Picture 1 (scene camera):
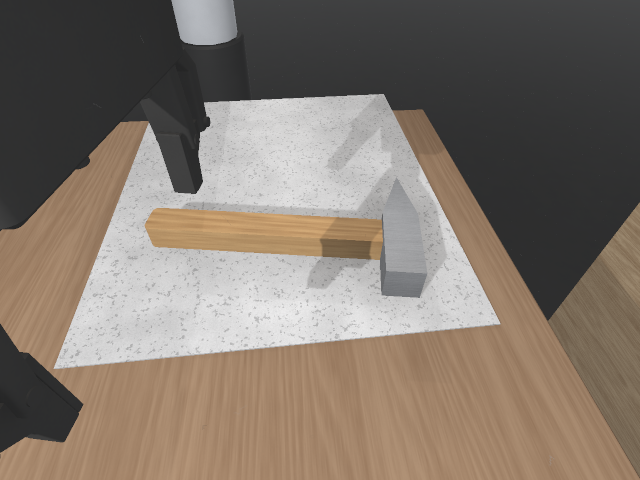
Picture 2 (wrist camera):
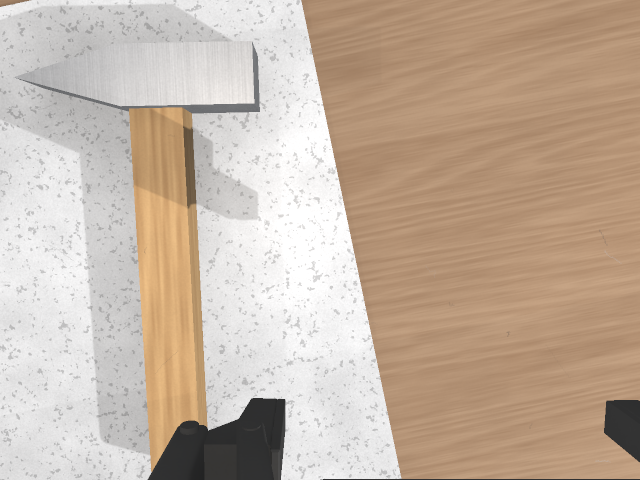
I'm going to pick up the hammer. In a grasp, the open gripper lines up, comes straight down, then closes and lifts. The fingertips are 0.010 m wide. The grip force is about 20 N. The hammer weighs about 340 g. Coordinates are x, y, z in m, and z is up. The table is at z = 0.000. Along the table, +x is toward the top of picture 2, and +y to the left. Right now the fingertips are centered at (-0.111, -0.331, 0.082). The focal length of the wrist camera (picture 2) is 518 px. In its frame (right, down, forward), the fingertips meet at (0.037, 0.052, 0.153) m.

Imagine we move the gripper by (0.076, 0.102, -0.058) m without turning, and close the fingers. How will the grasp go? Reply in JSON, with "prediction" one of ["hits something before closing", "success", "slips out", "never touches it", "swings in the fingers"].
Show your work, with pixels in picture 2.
Open fingertips: (25, 162) and (272, 166)
Their height above the table: 0.025 m
Way in: clear.
Between the pads: nothing. They close 0.007 m short of it.
Answer: {"prediction": "never touches it"}
